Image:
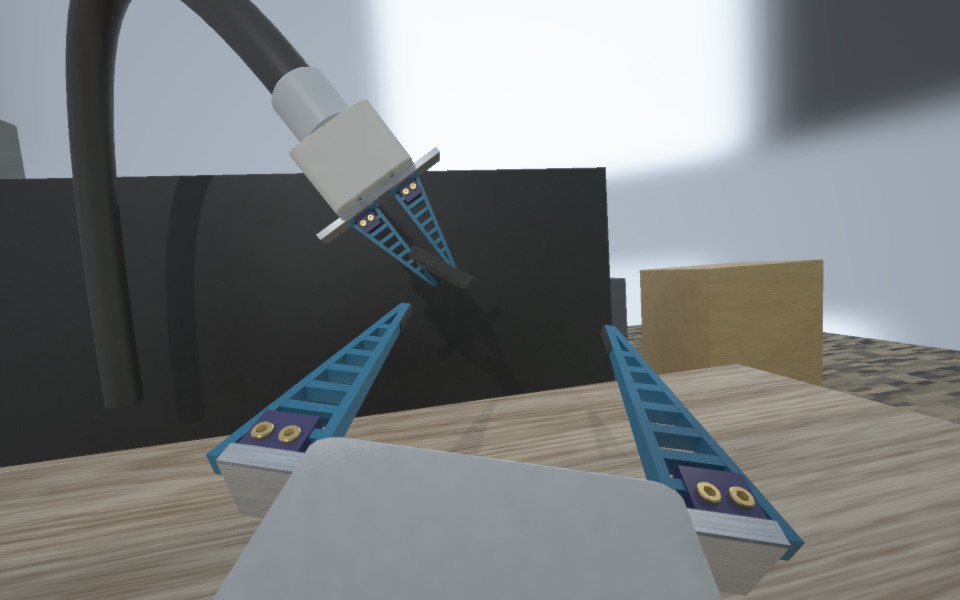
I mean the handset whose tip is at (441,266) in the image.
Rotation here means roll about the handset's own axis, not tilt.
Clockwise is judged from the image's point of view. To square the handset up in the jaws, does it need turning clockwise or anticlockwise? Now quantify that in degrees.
24 degrees clockwise
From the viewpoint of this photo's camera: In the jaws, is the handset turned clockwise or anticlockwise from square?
Anticlockwise
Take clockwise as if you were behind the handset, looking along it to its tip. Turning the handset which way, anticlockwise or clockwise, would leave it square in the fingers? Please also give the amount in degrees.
24 degrees anticlockwise
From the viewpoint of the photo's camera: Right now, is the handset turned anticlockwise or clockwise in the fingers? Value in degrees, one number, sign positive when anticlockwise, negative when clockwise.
+24
